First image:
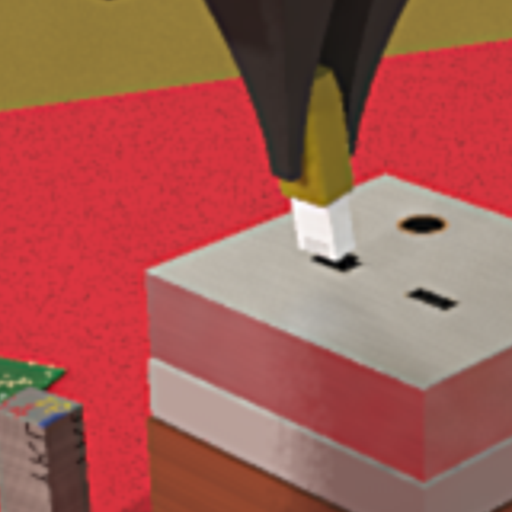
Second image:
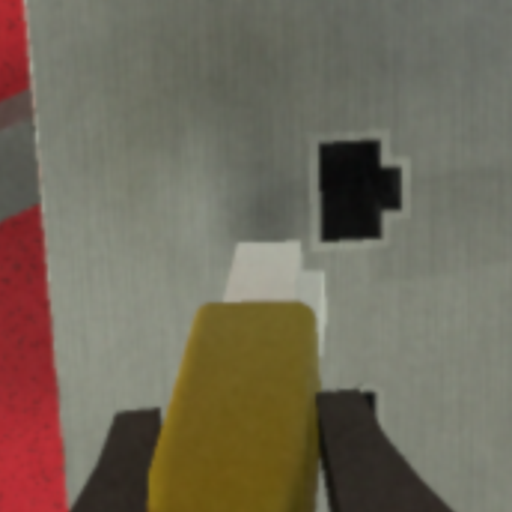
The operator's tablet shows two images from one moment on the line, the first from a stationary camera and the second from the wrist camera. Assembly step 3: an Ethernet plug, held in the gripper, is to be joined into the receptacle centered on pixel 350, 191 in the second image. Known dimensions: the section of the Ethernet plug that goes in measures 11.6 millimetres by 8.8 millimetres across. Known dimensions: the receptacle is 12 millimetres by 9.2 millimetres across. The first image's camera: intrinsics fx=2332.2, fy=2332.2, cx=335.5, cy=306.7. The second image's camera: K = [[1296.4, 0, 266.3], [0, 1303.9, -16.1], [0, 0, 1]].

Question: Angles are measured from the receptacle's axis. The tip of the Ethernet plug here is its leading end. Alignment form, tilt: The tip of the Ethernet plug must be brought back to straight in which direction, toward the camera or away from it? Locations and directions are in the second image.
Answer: The tip must be brought back 2° toward the camera.

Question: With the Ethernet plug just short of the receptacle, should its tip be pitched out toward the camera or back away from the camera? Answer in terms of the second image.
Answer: Out toward the camera

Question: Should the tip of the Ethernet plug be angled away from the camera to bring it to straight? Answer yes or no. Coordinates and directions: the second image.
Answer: no

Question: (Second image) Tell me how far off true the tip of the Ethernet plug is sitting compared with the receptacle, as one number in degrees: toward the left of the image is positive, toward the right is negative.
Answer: -9°

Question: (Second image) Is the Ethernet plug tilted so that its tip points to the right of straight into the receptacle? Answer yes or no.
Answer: yes

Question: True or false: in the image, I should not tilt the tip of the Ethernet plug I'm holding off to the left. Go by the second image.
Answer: False

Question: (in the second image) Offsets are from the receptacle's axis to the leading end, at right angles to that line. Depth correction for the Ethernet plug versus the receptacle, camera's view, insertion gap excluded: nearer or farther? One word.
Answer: nearer

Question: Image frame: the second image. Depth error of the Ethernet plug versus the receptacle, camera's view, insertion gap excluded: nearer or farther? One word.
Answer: farther

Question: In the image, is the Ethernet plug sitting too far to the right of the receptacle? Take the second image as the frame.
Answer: No

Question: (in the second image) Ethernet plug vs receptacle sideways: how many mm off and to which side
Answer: 10.5 mm, left
